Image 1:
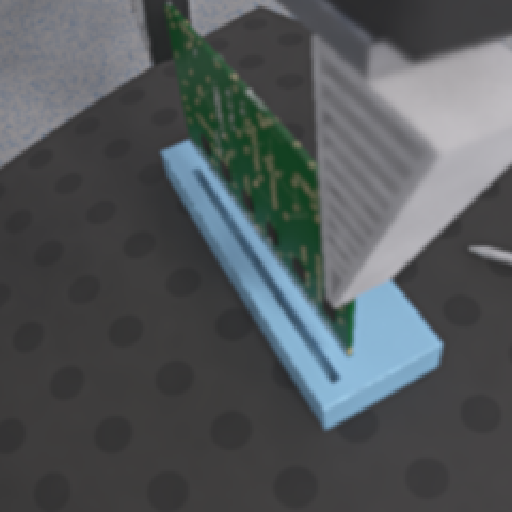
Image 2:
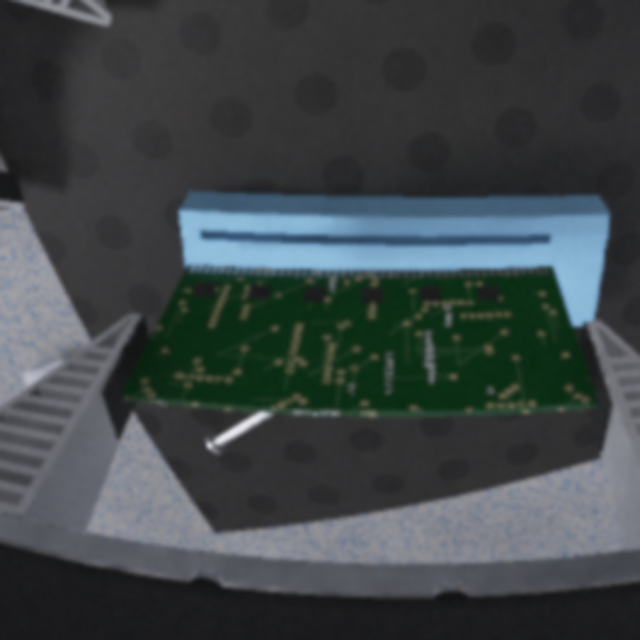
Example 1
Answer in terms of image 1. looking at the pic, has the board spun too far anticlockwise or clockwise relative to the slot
anticlockwise
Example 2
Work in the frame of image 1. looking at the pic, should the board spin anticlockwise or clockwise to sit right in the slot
clockwise
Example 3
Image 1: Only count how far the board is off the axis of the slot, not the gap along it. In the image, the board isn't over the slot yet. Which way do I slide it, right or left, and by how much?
Left, 3 mm
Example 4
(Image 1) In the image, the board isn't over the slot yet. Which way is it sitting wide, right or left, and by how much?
Right, 3 mm
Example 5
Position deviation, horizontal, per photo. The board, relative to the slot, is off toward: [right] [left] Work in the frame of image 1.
Right
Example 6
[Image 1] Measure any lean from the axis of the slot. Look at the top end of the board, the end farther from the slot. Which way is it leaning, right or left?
Right
